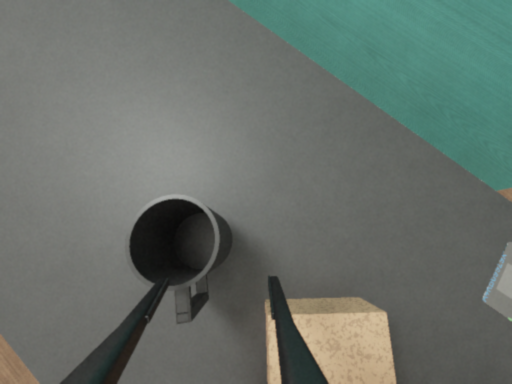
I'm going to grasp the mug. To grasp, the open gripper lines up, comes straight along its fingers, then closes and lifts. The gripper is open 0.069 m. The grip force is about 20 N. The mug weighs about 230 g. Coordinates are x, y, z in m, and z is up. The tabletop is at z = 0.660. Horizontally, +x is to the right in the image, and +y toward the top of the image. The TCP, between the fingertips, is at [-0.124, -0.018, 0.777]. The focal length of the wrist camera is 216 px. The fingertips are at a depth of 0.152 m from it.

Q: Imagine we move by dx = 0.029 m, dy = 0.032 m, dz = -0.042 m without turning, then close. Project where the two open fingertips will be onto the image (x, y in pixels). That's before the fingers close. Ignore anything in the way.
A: [221, 235] and [296, 233]

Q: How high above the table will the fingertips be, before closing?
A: 0.075 m

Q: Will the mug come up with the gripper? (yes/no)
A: no
